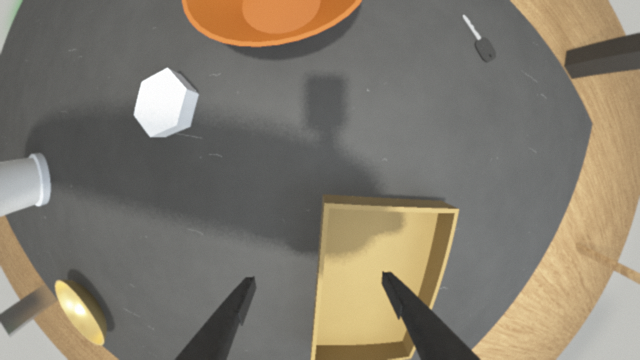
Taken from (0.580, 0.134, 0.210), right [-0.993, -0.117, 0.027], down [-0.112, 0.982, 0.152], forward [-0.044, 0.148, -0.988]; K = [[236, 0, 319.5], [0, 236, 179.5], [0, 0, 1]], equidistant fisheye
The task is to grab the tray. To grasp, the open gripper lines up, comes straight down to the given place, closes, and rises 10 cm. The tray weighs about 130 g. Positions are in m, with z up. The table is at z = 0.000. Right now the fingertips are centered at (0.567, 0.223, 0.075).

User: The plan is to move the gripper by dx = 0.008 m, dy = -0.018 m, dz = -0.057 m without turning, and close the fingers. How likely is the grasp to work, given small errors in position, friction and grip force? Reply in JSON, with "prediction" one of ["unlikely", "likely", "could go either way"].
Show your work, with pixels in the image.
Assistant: Open fingertips: (261, 227) and (359, 224)
Their height above the table: 0.017 m
Way in: clear.
The fingers overlap it by 0.015 m from their tips.
Width at the pads: 0.004 m
Once gripped, the pads press on it head-on.
Weight: about 130 g
Center of mass: (374, 290), 0.094 m horizontally from the middle of where it's gripped
The pads can hold that.
Answer: {"prediction": "likely"}

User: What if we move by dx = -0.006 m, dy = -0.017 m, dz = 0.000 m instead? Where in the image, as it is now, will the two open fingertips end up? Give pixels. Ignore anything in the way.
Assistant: (265, 262) and (395, 255)

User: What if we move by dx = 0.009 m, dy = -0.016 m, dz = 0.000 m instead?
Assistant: (242, 259) and (373, 256)
